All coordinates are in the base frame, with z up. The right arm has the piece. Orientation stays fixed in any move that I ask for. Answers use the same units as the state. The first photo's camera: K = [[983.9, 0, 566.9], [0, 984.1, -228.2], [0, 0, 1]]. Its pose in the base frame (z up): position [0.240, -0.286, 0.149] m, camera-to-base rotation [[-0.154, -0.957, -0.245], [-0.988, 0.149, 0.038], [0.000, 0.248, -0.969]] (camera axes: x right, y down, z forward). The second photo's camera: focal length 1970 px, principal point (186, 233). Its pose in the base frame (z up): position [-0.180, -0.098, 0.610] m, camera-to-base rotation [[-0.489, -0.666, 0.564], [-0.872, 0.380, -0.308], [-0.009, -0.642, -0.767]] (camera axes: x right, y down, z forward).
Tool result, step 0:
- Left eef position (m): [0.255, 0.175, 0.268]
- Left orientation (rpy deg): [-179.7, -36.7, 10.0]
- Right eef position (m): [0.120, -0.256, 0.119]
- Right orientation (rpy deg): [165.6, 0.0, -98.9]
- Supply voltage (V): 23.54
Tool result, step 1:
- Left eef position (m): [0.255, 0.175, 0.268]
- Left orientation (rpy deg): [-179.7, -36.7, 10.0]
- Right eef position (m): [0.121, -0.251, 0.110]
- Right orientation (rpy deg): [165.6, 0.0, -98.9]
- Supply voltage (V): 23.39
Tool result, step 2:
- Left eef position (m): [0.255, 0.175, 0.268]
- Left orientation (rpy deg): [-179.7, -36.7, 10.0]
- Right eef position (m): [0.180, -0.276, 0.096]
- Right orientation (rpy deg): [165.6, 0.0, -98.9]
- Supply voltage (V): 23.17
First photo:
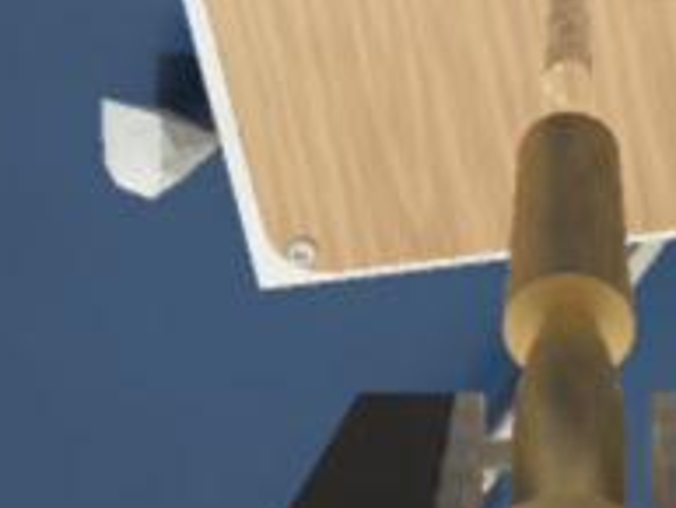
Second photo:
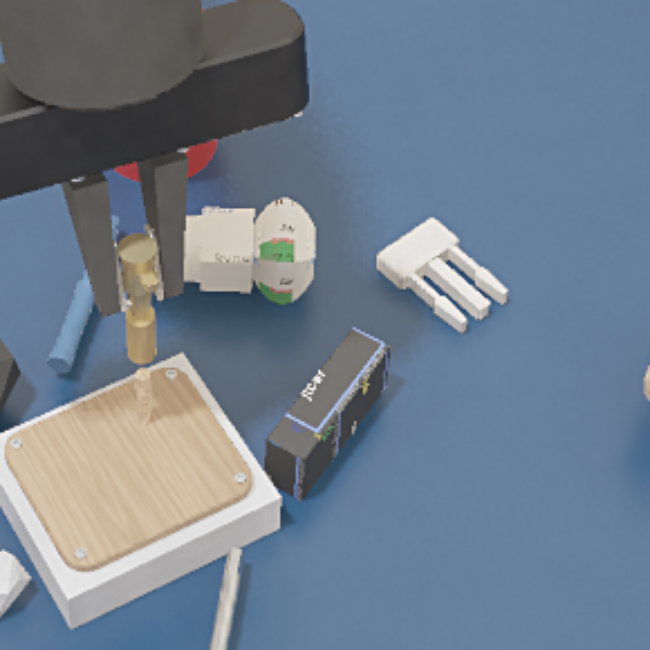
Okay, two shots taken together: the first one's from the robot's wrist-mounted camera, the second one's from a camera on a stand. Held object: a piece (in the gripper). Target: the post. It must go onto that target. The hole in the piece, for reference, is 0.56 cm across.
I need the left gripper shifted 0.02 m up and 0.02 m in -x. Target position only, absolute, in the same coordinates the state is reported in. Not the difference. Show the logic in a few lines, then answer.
Now at [0.255, 0.175, 0.268]
Move by [-0.020, 0.000, 0.020]
x: 0.255 - 0.020 = 0.235
y: 0.175 + 0.000 = 0.175
z: 0.268 + 0.020 = 0.288
Answer: [0.235, 0.175, 0.288]
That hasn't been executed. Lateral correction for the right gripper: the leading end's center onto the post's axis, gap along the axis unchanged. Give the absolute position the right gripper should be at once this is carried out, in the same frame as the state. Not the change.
[0.180, -0.276, 0.096]
